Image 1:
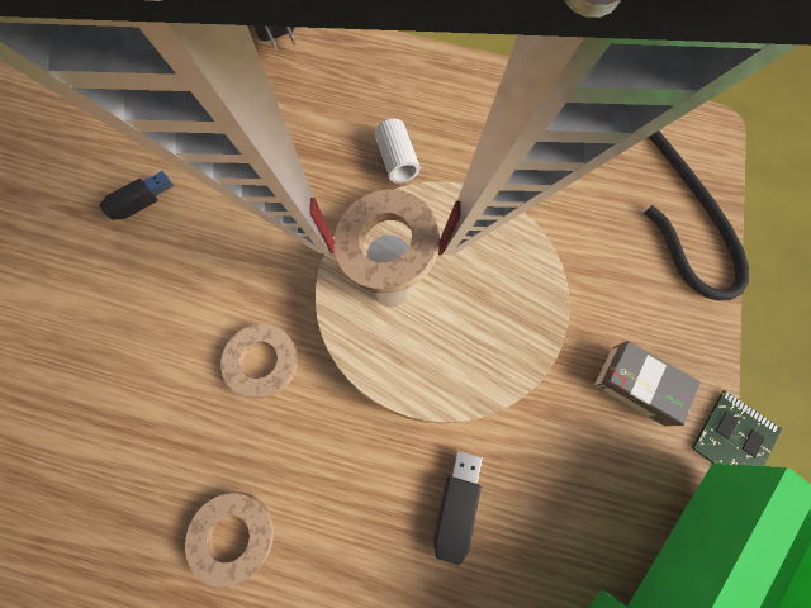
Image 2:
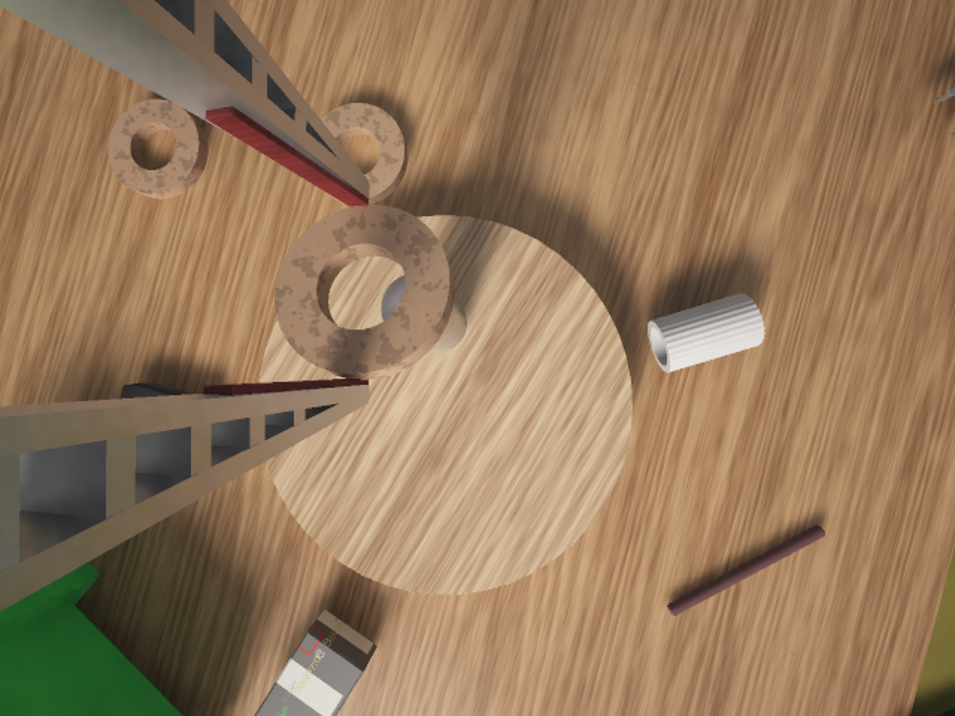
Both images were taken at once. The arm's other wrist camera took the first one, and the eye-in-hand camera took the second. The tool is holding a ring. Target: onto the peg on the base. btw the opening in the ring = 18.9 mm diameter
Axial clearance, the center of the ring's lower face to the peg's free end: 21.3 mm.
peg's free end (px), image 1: (389, 254)
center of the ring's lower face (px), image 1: (388, 244)
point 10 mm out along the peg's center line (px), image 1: (388, 244)
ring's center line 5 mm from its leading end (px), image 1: (385, 238)
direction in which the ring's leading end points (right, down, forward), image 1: [0.18, 0.26, 0.95]
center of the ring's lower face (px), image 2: (370, 296)
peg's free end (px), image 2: (415, 307)
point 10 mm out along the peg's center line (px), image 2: (407, 302)
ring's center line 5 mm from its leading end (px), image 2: (362, 287)
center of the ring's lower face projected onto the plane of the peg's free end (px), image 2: (394, 309)
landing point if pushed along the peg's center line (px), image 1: (389, 267)
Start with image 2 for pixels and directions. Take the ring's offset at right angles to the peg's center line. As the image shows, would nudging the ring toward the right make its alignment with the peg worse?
No
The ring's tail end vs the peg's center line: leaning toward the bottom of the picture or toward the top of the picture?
up
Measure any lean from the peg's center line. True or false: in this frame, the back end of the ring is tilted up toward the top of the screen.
True
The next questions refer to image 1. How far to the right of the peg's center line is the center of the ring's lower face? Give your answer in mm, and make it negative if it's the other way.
0
